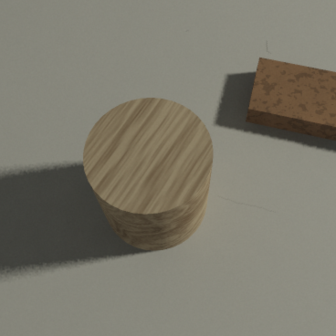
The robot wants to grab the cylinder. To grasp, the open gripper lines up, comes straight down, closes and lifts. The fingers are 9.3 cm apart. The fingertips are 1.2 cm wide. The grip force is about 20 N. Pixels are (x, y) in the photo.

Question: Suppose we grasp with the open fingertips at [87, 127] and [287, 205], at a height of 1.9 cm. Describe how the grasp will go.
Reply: It's held firmly, and lifts cleanly.
